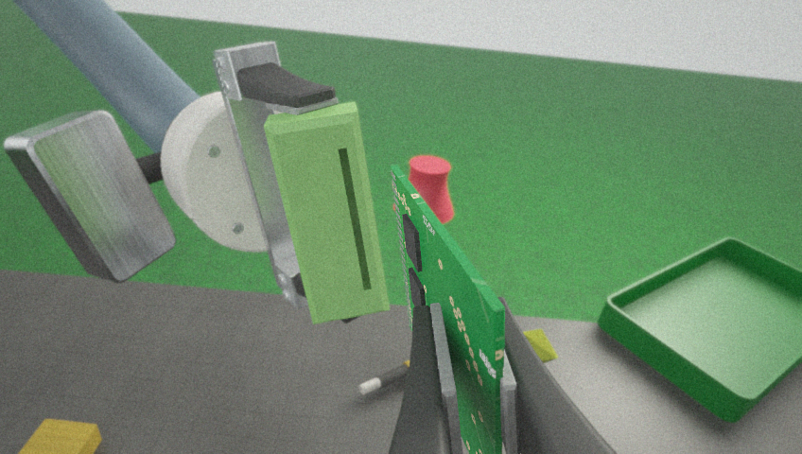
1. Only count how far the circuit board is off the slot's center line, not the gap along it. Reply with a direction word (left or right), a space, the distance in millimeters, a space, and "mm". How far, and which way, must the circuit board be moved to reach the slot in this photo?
left 10.9 mm
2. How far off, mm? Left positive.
-10.9 mm
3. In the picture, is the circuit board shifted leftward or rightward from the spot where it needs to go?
It's shifted rightward.
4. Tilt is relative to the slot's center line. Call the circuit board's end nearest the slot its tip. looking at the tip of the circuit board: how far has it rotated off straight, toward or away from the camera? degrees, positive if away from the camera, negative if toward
-6°
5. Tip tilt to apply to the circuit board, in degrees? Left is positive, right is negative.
-8°
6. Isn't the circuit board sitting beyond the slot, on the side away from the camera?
No
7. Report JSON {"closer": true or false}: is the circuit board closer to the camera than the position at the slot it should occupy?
{"closer": true}
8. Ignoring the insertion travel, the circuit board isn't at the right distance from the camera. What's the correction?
Move it farther from the camera.
